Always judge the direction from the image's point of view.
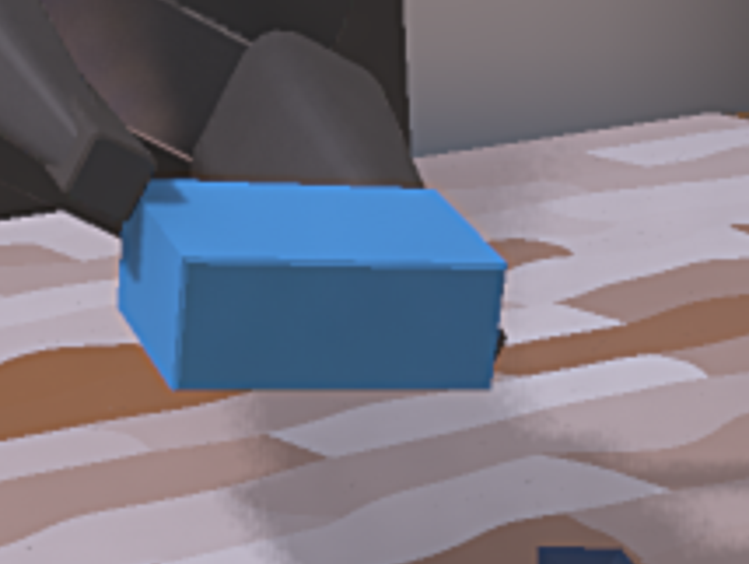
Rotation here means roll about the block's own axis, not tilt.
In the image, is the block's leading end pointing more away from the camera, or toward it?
Toward
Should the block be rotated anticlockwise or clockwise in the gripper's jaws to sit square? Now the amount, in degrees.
Clockwise, 24°
